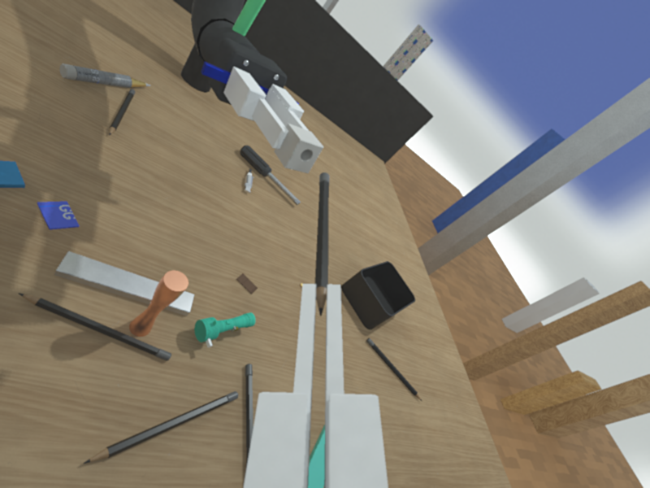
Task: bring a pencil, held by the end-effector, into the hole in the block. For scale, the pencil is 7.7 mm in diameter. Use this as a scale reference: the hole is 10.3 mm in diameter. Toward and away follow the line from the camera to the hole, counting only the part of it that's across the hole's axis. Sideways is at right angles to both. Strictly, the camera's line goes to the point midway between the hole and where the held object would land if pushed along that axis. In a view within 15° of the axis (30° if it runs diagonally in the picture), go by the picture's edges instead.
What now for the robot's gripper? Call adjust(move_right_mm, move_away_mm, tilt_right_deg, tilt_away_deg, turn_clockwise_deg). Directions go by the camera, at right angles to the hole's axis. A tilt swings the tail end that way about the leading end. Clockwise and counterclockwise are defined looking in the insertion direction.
adjust(-1.3, -0.8, 18, 24, 0)
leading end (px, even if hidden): (324, 176)
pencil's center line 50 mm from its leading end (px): (323, 215)
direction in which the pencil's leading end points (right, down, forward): [0.01, -0.65, 0.76]
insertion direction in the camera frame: [-0.45, -0.70, 0.55]
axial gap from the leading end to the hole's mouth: 28.8 mm
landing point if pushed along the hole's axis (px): (308, 155)
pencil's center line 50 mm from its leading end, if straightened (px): (358, 220)
